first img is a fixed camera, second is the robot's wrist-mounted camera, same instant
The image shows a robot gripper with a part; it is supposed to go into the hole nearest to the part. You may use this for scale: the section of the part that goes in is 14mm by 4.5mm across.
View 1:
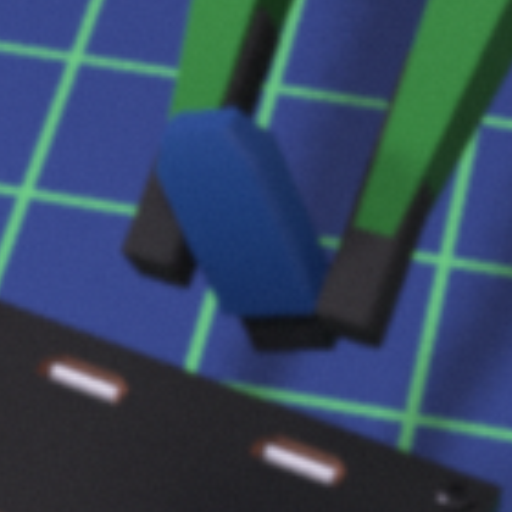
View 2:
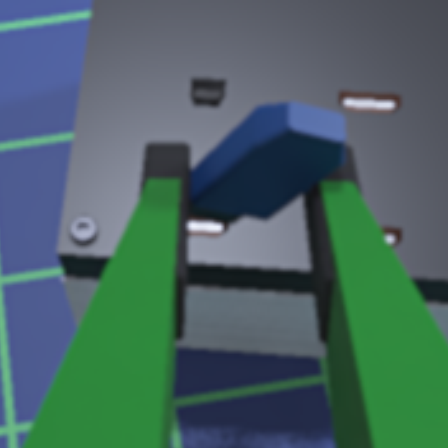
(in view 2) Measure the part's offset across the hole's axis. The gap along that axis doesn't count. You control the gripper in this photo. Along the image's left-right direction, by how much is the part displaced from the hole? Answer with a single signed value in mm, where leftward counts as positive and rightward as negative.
-3.1 mm
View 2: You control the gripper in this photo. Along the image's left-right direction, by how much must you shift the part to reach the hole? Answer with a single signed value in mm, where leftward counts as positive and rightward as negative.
+3.1 mm
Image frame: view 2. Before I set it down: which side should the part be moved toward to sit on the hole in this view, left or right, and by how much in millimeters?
Left, 3.1 millimeters
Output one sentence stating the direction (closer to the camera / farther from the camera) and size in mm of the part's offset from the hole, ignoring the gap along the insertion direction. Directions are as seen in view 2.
The part is 5.8 mm closer to the camera.
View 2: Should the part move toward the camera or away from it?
away
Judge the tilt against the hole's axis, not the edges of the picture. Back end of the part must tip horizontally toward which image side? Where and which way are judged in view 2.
Left
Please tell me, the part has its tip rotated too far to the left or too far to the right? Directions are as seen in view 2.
Too far to the left.
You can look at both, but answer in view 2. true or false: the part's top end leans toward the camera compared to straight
true
